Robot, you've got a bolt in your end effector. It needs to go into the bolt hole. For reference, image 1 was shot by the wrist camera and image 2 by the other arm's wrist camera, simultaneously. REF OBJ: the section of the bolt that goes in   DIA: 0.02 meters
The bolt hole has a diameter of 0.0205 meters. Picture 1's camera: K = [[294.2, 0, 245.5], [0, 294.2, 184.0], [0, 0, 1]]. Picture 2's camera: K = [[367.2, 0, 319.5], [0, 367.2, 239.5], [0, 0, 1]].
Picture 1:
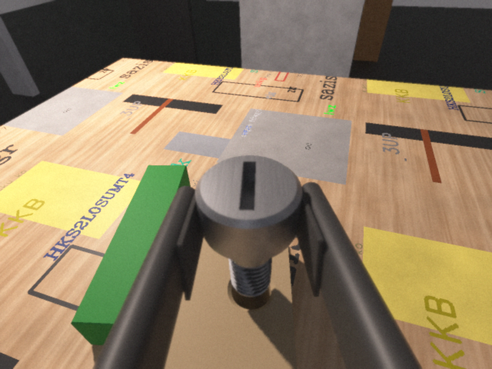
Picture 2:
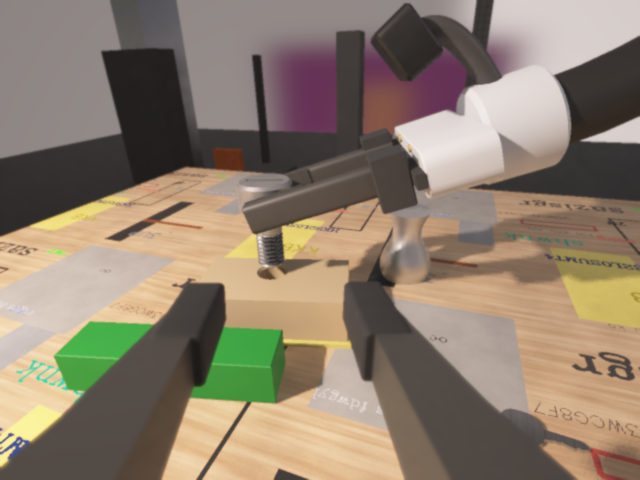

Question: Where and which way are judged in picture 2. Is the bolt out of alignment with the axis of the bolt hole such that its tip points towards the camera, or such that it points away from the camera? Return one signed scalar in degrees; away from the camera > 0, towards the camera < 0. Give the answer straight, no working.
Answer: 0
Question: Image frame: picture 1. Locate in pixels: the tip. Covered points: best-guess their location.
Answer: (251, 279)
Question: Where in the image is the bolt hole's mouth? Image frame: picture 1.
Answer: (251, 288)
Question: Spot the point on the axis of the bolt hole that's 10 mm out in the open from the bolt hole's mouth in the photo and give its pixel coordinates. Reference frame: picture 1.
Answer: (250, 277)
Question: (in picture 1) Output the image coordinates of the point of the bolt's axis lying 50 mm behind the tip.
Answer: (249, 209)
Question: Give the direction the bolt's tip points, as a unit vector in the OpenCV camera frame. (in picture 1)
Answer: [0.03, 0.75, 0.66]
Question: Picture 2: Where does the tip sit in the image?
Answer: (271, 261)
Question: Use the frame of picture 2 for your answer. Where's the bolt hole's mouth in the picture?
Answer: (273, 271)
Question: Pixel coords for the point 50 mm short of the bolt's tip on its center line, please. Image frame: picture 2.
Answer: (265, 198)
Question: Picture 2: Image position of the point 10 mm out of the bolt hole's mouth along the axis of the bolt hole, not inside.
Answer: (271, 259)
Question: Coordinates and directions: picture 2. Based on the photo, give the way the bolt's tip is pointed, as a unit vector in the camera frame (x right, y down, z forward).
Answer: [0.03, 0.90, 0.43]
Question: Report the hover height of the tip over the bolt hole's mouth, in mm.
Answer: 8.4 mm
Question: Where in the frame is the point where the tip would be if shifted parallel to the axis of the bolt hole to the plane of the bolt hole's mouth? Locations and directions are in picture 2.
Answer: (272, 271)
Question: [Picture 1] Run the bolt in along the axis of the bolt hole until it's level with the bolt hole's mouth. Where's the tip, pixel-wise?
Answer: (251, 288)
